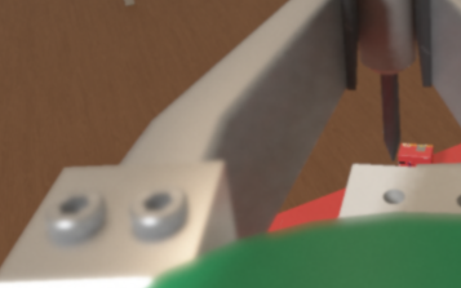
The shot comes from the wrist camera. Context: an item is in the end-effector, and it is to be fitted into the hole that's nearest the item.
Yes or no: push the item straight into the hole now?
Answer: Yes. It's lined up and straight, so guide it straight in.
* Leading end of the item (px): [393, 160]
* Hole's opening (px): [393, 196]
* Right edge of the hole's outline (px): [405, 196]
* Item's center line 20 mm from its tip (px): [389, 88]
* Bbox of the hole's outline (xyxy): [382, 189, 405, 204]
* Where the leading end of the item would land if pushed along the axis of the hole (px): [394, 196]
